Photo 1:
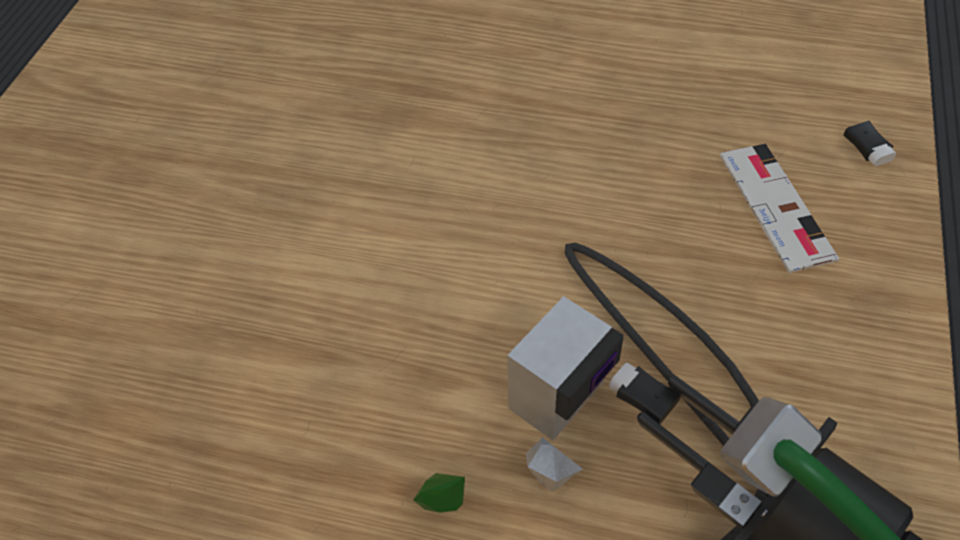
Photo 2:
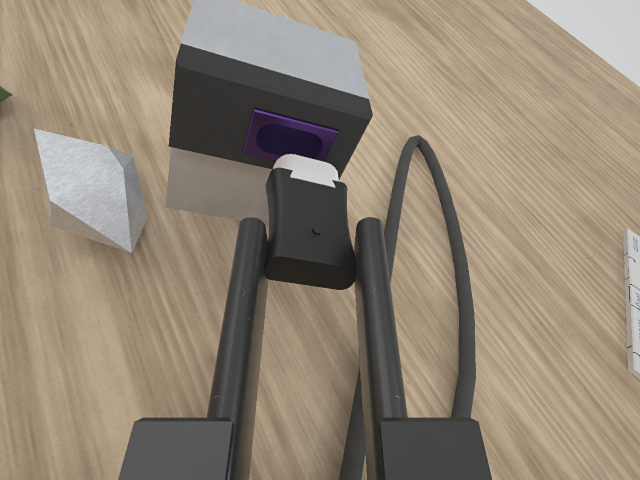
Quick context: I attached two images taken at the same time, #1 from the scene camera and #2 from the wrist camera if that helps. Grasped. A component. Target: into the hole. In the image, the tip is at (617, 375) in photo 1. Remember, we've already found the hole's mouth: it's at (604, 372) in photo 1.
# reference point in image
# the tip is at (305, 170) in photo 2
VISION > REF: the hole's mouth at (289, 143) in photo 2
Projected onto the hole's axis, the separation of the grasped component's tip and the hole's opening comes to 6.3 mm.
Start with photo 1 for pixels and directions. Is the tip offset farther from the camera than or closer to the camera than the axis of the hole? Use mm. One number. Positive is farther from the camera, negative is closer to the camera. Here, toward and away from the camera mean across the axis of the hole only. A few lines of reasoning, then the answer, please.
Photo 1: tip at (617, 375), hole at (604, 372)
Photo 2: tip at (305, 170), hole at (289, 143)
Let g be the gap along the axis, d the offset away from photo 1's camera, and s the offset downward in photo 1
s ≈ -3.6 mm
In photo 1 it looks 7.7 mm out along the axis: 0.97 g + 0.24 d = 7.7
In photo 2 it looks 8.5 mm out along the axis: 0.62 g + 0.77 d + 0.14 s = 8.5
Solving: g = 6.3 mm, d = 6.6 mm
Final answer: 6.6
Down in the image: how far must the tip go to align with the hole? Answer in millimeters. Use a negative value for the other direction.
3.6
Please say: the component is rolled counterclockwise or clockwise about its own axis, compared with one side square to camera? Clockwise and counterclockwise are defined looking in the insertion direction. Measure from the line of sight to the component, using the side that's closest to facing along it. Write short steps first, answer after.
Across its tip, its midline runs from (608, 385) to (626, 364)
Square to the camera, that would run from (609, 387) to (626, 362)
So it's rolled about 30° clockwise
Final answer: Clockwise
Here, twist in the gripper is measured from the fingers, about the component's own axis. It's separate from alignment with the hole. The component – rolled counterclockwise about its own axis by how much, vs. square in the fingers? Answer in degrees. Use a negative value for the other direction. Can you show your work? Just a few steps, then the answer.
Across its tip, its midline runs from (608, 385) to (626, 364)
Square in the fingers, that would run from (608, 387) to (626, 362)
So it's rolled about 21° clockwise
Final answer: -21
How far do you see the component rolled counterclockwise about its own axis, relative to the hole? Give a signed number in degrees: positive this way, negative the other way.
-1
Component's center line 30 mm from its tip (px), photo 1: (658, 401)
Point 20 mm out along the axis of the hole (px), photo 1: (631, 390)
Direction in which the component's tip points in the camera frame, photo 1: [-0.76, -0.50, 0.41]
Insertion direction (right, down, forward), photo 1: [-0.76, -0.50, 0.41]
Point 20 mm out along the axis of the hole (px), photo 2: (291, 188)
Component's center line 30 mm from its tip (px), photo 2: (310, 247)
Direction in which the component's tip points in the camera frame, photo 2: [-0.06, -0.78, 0.62]
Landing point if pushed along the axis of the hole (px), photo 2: (304, 157)
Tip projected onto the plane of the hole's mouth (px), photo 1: (609, 369)
